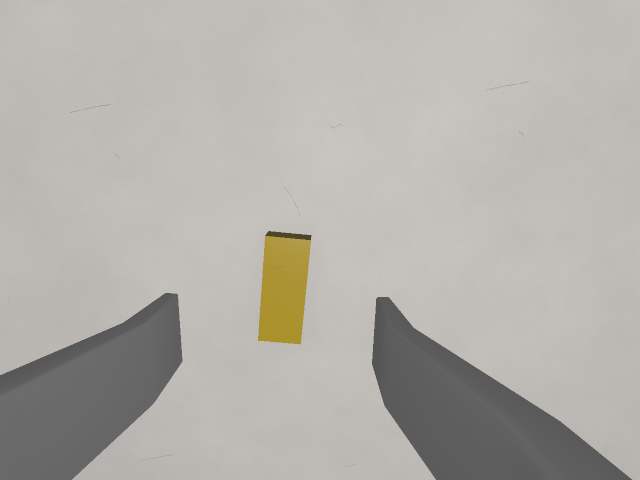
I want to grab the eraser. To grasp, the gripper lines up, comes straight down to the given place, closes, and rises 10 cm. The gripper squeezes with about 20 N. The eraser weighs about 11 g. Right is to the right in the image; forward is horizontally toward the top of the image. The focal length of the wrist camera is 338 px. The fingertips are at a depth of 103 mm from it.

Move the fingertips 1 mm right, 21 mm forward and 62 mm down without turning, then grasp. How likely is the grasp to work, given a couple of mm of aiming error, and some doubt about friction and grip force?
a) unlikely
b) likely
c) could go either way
b

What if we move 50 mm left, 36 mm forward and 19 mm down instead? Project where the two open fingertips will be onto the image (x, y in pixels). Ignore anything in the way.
(41, 204) and (219, 208)

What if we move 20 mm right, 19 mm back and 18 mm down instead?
(257, 352) and (416, 355)

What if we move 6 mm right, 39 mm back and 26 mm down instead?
(229, 386) and (375, 388)

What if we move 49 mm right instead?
(342, 327) and (532, 330)

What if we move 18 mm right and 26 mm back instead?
(244, 402) and (426, 404)

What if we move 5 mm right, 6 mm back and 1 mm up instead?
(198, 347) and (390, 350)

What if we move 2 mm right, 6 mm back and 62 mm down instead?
(233, 279) and (354, 282)

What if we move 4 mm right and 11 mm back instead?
(196, 360) and (385, 363)
